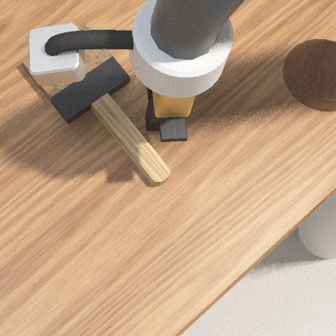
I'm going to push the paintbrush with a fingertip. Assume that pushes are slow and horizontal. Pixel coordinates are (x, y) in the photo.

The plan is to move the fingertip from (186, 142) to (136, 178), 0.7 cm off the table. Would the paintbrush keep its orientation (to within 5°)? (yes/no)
no

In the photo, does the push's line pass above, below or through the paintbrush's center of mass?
Below it
